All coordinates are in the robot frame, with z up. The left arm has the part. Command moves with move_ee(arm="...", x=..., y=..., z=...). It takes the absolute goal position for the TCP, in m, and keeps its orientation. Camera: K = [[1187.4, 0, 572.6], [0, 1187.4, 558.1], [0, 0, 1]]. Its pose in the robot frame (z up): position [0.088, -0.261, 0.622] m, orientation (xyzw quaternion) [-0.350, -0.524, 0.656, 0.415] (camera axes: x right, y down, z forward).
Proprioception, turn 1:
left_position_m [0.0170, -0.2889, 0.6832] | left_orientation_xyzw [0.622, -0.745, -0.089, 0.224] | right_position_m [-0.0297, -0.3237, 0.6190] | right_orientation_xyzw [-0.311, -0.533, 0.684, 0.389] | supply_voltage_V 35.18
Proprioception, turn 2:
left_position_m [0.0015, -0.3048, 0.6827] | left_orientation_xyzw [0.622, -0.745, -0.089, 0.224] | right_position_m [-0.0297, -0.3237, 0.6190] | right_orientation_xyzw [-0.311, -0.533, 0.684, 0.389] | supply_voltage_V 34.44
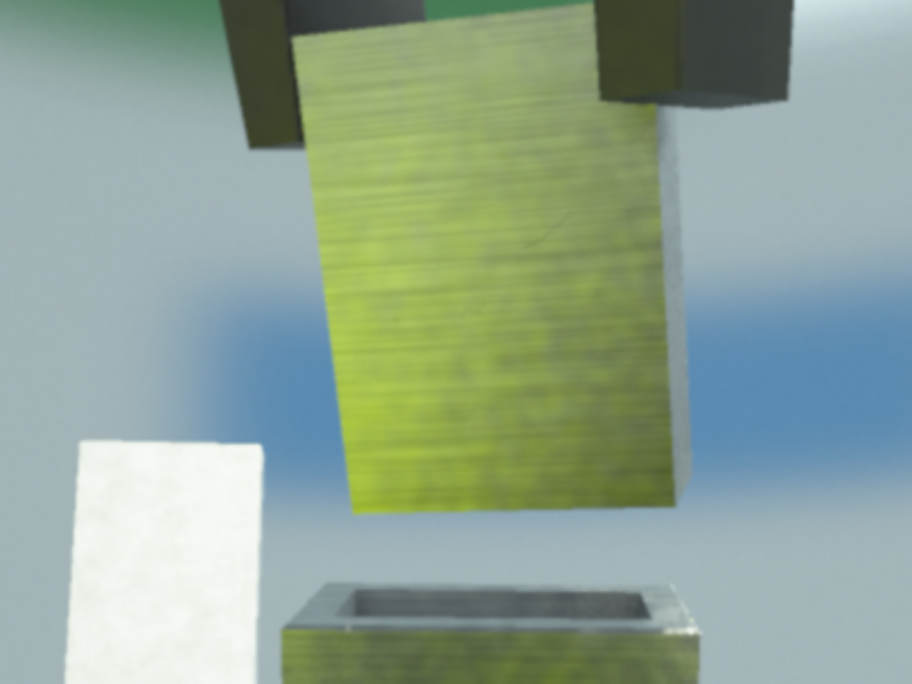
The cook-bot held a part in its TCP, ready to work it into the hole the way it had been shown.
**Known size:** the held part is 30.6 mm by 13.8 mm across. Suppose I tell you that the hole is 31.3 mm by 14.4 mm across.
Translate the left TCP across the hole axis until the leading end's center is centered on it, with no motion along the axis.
move_ee(arm="left", x=-0.0026, y=-0.3102, z=0.6851)

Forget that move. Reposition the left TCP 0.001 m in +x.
move_ee(arm="left", x=0.0025, y=-0.3048, z=0.6827)

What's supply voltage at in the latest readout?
34.44 V
